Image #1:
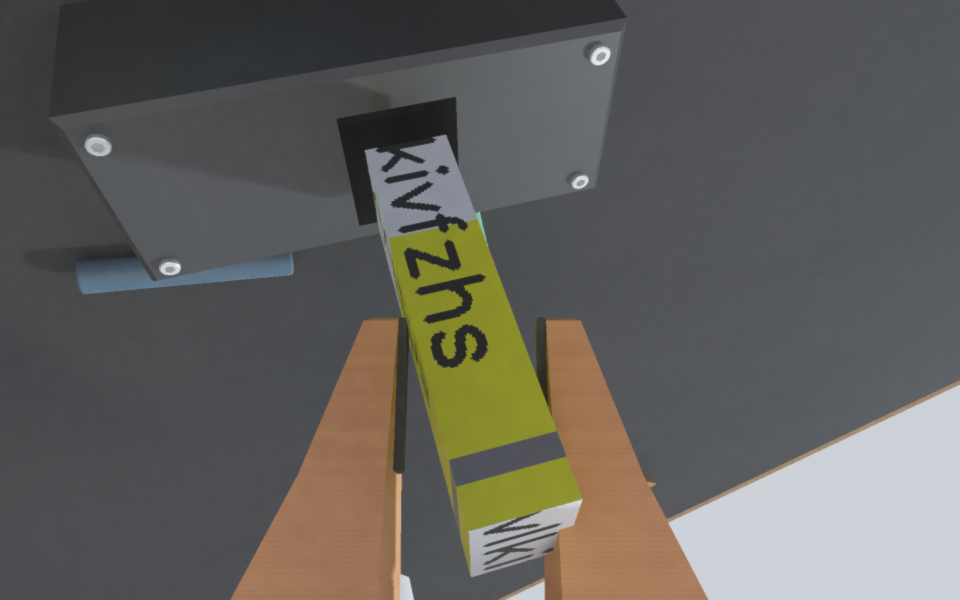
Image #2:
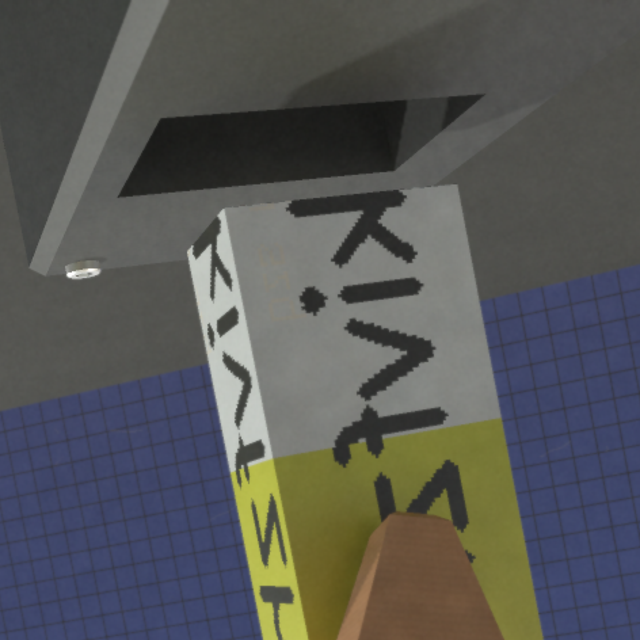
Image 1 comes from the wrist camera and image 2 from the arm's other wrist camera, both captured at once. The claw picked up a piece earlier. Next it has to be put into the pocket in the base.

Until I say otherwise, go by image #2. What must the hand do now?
It's lined up and straight, so guide it straight in.
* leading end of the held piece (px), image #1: (410, 185)
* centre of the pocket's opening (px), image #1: (404, 166)
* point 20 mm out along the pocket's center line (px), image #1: (427, 238)
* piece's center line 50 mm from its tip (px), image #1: (479, 405)
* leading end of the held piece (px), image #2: (318, 218)
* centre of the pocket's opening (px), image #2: (293, 148)
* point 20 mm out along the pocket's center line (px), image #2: (333, 358)
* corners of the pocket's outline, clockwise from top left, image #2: (160, 118), (486, 93), (394, 171), (117, 197)
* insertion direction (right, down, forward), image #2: [-0.19, -0.98, -0.03]
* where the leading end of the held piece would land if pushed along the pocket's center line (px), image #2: (304, 147)
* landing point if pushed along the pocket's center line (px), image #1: (403, 162)
